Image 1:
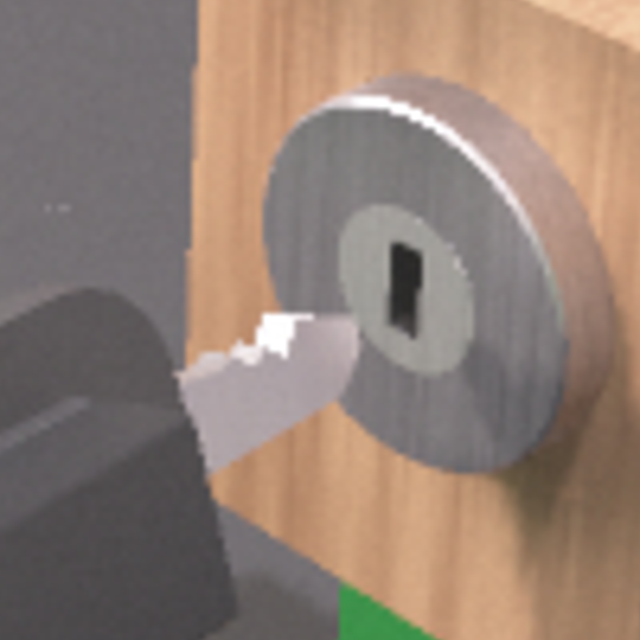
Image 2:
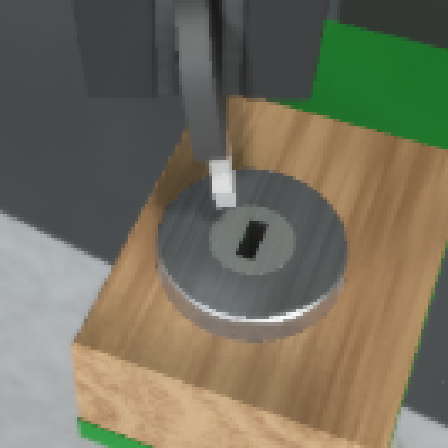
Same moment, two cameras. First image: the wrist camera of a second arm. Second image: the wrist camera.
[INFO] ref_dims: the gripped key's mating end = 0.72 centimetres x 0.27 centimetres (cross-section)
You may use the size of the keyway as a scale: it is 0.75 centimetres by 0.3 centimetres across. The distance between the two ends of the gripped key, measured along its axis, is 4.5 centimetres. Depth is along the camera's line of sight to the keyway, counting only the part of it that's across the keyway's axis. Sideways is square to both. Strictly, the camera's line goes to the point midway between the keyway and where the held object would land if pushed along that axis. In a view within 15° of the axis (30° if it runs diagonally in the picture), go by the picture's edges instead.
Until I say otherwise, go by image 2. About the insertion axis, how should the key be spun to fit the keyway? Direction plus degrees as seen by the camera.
CW 20°

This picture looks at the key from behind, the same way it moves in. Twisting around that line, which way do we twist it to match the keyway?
Clockwise.

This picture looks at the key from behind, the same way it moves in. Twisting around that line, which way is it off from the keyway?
Counterclockwise.

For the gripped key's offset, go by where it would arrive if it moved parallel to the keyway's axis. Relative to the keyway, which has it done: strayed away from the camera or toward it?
toward

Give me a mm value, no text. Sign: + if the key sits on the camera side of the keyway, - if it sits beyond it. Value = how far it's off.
2

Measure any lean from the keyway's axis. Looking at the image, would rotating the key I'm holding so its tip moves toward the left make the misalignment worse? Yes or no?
No

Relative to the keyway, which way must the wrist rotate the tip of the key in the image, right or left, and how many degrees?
Left, 6 degrees

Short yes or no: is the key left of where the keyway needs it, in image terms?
Yes

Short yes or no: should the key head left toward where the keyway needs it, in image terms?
No

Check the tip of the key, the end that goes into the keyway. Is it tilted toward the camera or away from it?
Away from it

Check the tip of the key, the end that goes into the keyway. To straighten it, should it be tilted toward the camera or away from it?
Toward the camera
